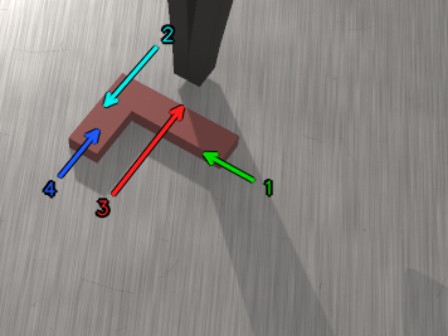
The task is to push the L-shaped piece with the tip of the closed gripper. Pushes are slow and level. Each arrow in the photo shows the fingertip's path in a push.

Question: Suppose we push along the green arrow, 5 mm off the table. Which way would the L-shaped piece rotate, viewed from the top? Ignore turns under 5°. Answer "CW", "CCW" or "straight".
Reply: straight
